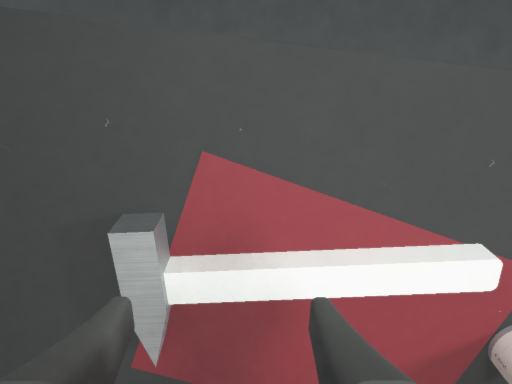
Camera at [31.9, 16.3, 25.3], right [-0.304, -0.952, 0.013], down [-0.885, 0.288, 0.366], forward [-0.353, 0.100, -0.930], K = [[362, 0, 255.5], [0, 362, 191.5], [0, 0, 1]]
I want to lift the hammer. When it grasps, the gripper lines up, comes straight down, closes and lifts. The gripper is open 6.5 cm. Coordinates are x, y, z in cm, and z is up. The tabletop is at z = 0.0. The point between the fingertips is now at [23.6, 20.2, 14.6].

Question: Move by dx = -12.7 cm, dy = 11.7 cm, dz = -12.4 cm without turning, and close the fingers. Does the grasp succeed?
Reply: No

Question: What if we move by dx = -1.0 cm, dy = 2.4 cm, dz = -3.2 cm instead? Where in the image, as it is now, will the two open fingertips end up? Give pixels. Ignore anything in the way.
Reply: [115, 298] and [255, 298]

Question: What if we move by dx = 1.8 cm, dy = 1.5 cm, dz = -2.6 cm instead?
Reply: [101, 249] and [255, 250]

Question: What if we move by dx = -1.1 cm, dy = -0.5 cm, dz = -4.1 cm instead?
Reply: [178, 270] and [312, 271]

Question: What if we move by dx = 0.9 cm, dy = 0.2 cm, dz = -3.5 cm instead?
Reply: [145, 248] and [289, 249]
